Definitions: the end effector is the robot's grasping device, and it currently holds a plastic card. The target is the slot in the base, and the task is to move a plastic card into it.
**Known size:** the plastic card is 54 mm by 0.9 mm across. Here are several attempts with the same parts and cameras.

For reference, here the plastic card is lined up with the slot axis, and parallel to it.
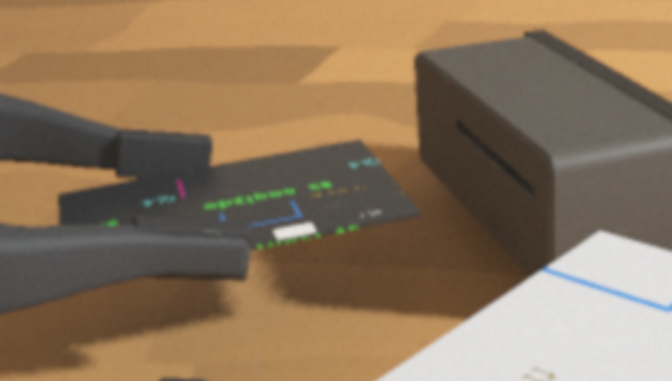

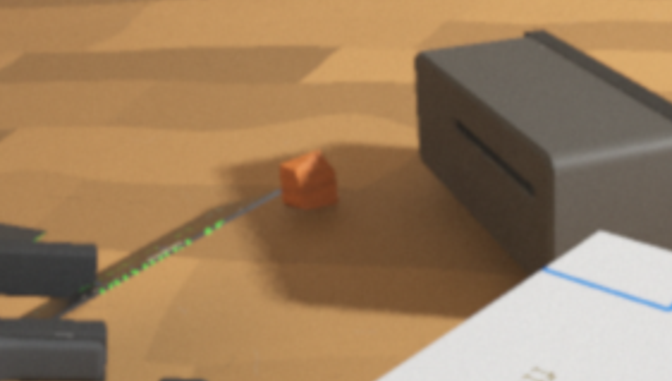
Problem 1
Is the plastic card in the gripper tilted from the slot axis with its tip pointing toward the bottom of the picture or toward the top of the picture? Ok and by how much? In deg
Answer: up, 17°

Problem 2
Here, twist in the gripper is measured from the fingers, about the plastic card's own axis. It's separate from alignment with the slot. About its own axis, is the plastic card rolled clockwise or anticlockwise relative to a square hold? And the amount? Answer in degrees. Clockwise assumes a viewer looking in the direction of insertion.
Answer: anticlockwise, 21°

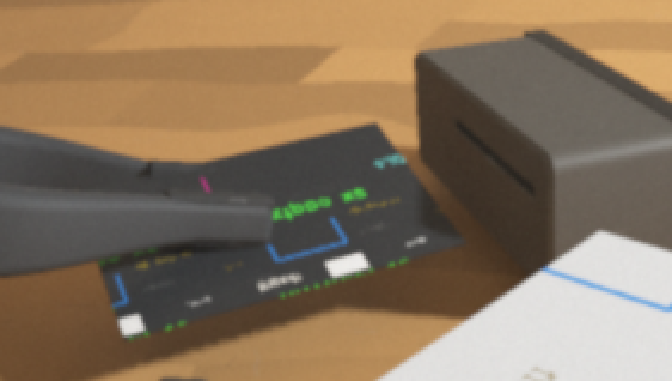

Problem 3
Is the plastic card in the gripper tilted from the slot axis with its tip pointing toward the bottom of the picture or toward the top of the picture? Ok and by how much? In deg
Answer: up, 3°

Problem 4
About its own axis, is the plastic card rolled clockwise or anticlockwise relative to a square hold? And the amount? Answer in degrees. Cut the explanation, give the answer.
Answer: clockwise, 23°

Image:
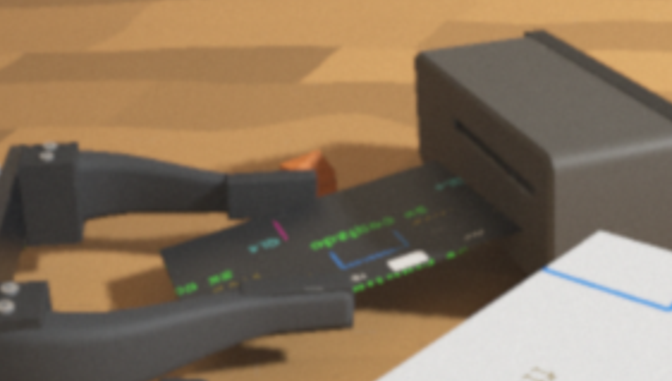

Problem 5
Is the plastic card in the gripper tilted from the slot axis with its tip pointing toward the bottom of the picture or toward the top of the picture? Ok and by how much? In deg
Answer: up, 7°

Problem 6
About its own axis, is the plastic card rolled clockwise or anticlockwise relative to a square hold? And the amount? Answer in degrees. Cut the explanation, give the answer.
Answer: 0°

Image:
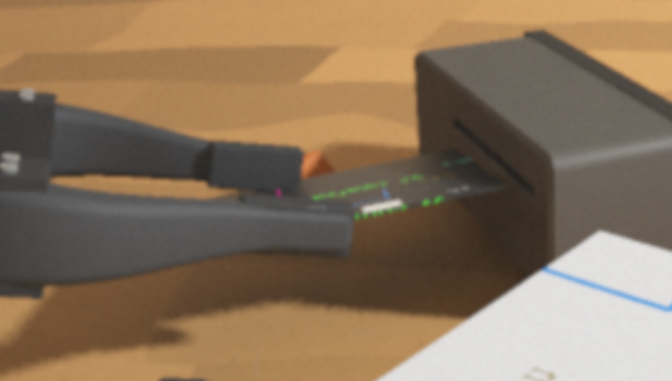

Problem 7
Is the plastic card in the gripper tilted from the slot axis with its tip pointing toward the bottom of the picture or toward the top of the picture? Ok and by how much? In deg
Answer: up, 1°

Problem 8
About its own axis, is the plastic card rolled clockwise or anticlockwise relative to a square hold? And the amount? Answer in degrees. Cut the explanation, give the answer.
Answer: anticlockwise, 6°

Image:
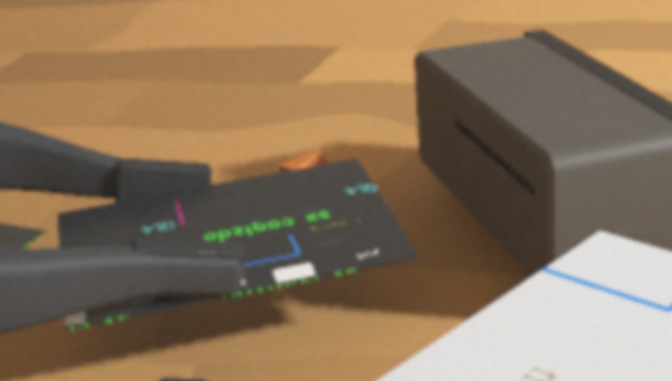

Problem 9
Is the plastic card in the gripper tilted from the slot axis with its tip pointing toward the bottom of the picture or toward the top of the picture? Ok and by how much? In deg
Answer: 0°

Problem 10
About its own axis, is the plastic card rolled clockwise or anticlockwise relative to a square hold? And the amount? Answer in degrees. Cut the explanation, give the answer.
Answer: clockwise, 6°

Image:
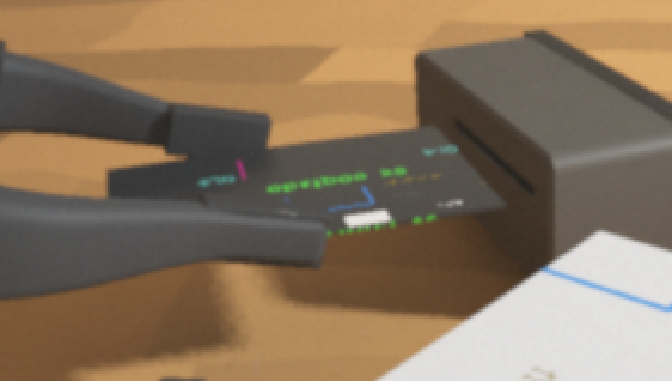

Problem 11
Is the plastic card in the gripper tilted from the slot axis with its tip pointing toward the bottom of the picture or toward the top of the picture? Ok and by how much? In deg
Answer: down, 2°

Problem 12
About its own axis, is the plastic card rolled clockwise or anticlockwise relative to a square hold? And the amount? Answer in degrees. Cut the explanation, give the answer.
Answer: 0°

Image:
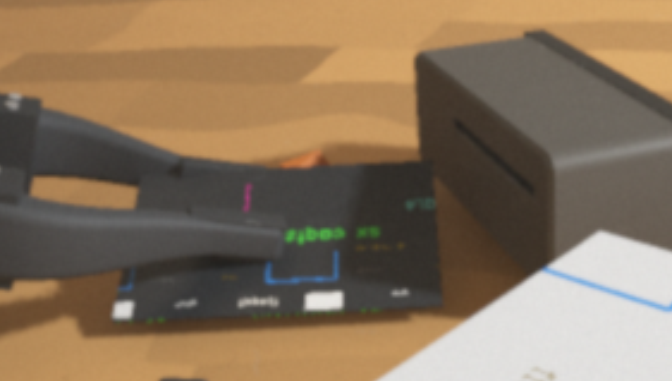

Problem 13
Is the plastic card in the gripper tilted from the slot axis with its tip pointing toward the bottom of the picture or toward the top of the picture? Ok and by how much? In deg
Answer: down, 8°

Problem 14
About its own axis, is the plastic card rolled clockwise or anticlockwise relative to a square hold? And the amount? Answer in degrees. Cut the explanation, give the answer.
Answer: clockwise, 21°
